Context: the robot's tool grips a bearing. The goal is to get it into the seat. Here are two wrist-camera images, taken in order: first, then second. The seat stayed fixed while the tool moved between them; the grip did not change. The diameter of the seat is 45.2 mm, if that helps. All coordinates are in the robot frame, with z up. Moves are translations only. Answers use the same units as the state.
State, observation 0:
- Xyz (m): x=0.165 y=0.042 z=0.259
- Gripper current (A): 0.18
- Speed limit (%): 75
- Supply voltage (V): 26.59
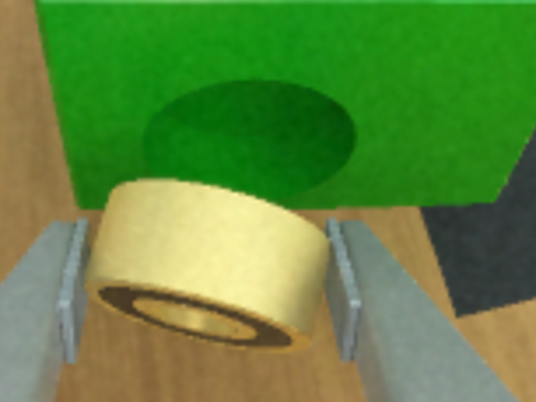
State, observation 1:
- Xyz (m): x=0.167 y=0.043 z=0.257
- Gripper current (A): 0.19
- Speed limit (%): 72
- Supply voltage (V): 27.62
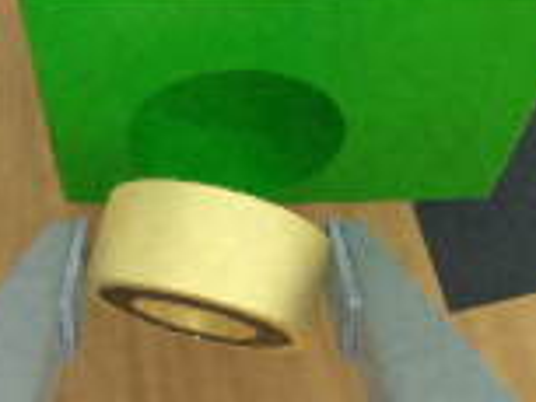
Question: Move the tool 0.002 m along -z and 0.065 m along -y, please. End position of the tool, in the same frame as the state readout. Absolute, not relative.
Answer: x=0.167 y=-0.022 z=0.255
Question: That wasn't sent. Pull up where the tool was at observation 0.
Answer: x=0.165 y=0.042 z=0.259
